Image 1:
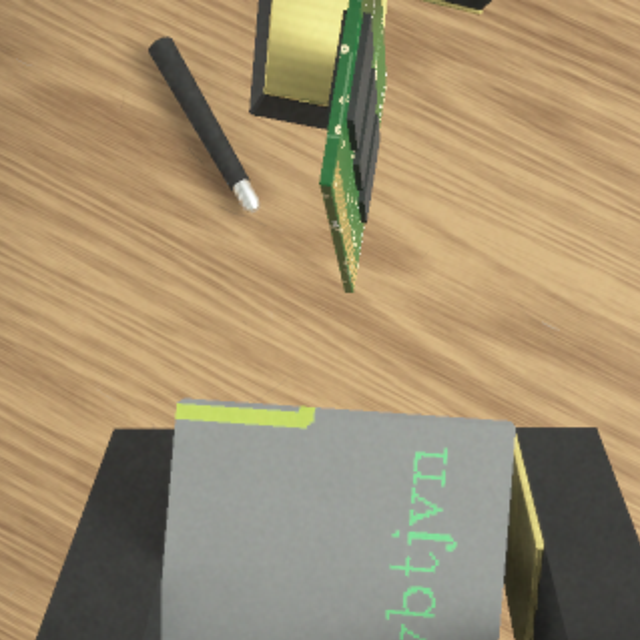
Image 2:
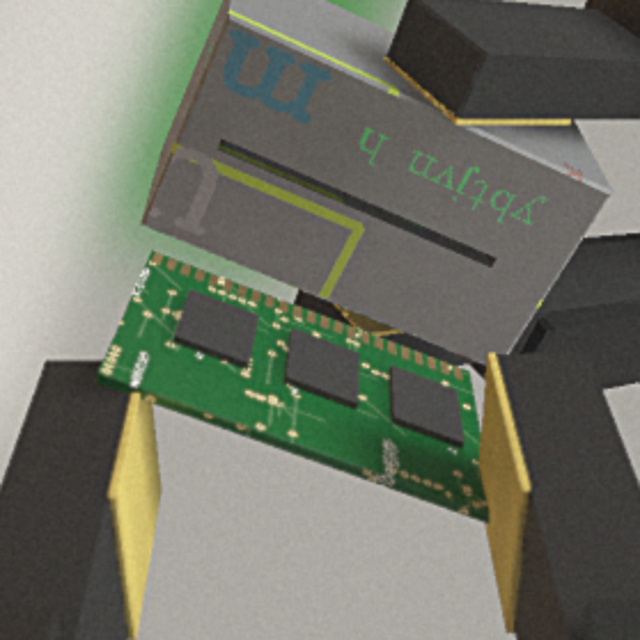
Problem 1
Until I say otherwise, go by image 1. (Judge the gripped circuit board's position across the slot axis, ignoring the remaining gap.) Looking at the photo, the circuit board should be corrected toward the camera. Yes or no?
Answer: Yes

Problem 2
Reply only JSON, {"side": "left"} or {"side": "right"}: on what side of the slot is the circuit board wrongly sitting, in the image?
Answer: {"side": "left"}

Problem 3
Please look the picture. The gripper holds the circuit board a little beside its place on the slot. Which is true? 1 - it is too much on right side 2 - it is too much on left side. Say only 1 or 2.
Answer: 2

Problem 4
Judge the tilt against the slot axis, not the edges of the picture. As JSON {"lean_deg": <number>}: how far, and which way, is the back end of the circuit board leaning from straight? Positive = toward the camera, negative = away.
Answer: {"lean_deg": -4}

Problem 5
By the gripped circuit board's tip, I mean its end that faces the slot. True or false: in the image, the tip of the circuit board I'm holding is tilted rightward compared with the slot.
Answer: False

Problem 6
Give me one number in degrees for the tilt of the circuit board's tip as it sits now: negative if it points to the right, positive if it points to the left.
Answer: +4°
